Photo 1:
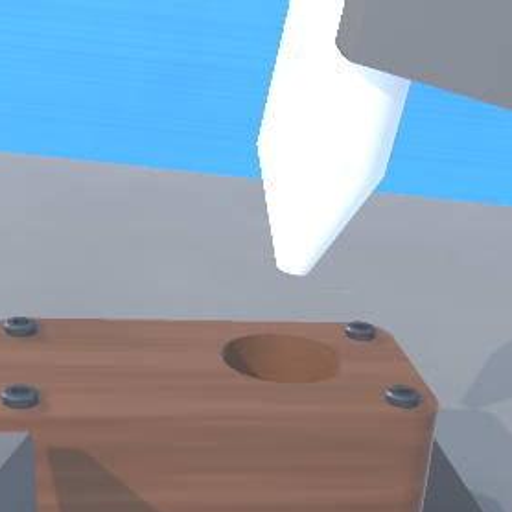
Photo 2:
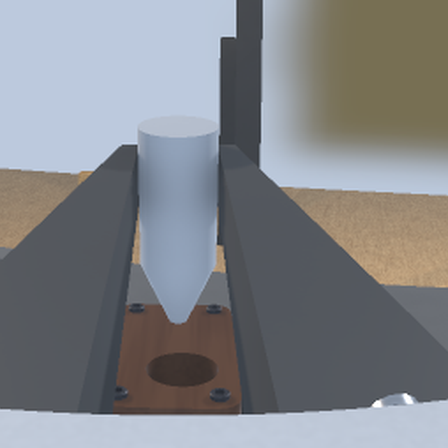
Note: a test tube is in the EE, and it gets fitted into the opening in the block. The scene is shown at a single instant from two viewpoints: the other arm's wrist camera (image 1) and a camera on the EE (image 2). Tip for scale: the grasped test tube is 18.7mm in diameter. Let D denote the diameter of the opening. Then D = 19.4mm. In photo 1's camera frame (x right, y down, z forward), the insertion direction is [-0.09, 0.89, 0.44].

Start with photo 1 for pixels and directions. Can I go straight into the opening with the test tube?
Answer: No. Tilt the test tube's back end 8.5° left, pivoting on its tip. Move the test tube 1.2 mm away from the camera. Then push it straight in.
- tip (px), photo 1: [292, 269]
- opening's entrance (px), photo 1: [283, 357]
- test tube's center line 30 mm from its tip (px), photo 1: [344, 66]
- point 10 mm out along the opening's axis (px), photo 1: [289, 296]
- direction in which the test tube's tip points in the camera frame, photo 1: [-0.24, 0.88, 0.41]
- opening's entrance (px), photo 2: [182, 368]
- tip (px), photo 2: [178, 318]
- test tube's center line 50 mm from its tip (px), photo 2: [178, 132]
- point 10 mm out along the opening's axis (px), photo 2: [182, 335]
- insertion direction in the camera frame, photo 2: [-0.01, 0.99, 0.14]
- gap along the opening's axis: 14.8 mm
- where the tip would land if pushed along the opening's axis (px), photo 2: [177, 368]
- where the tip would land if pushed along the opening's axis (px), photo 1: [283, 360]
